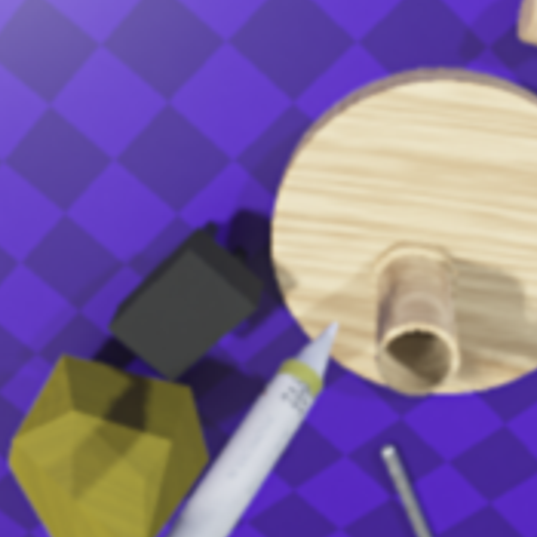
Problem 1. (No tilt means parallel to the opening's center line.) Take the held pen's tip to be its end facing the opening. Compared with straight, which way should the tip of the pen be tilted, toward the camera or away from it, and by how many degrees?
Away from the camera, 14°
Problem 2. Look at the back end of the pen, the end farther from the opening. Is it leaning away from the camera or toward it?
Away
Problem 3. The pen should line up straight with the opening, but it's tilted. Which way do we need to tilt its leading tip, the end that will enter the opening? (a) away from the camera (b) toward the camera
a
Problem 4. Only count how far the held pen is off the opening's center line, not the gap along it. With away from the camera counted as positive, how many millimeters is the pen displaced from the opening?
-13.3 mm
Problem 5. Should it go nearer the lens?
No
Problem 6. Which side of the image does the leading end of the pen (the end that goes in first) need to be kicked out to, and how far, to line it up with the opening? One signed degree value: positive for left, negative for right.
23°
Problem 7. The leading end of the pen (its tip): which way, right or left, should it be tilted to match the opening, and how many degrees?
Left, 23°
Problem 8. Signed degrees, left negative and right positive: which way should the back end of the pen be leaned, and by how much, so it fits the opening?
+23°
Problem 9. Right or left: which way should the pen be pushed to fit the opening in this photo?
It should be pushed to the right.
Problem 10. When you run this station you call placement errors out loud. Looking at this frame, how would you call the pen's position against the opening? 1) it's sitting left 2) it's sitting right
1
